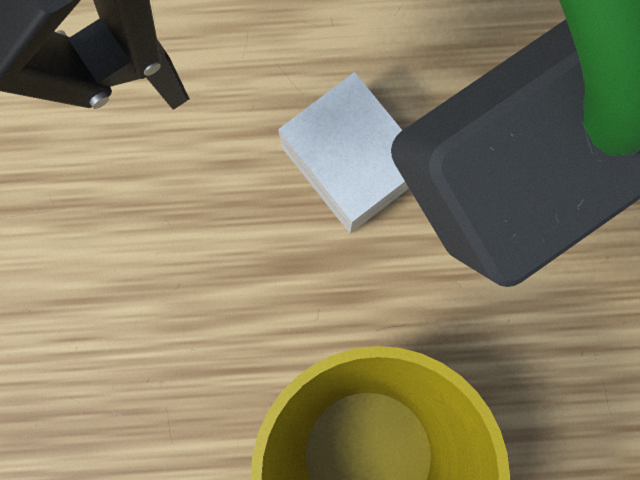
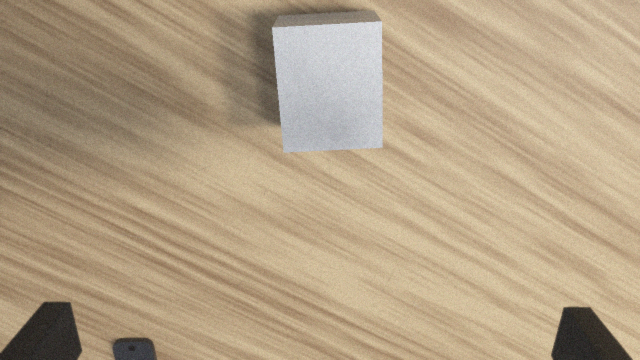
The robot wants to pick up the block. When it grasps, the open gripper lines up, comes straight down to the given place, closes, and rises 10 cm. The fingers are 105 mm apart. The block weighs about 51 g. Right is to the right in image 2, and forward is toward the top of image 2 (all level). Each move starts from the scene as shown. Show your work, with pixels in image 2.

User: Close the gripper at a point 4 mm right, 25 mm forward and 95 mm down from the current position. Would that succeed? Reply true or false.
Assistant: Open fingertips: (186, 96) and (474, 98)
Their height above the table: 36 mm
Way in: clear.
Between the pads: nothing. They close 5 mm short of it.
Answer: false

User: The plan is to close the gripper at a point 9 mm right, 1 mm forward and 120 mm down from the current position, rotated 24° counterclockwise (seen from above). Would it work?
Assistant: Open fingertips: (230, 179) and (458, 87)
Their height above the table: 11 mm
Way in: clear.
The fingers overlap it by 19 mm from their tips.
They meet a corner or a slope.
That's too steep for friction to hold.
Answer: No.
